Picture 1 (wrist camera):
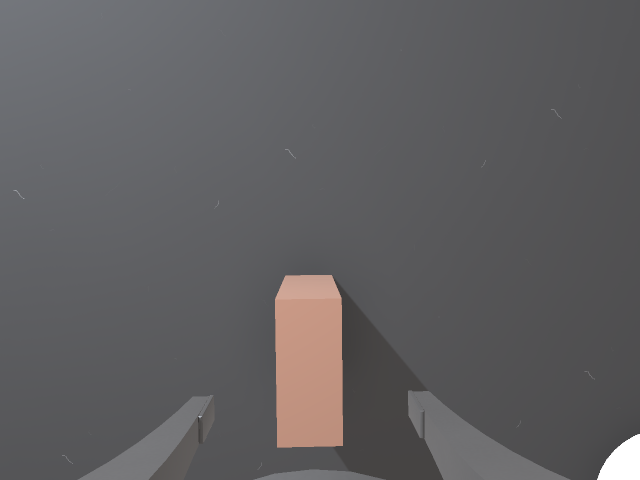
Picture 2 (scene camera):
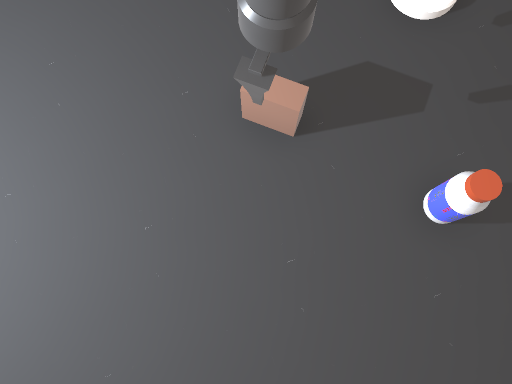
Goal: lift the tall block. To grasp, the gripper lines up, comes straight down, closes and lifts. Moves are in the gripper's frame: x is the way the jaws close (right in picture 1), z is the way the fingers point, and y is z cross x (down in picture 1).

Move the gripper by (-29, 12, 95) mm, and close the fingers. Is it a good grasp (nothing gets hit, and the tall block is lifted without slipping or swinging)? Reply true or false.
false

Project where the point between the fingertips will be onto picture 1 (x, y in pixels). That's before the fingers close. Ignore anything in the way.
(257, 358)

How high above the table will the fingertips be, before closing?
37 mm

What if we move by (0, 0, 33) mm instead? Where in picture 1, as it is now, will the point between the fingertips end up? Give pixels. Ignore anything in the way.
(312, 372)
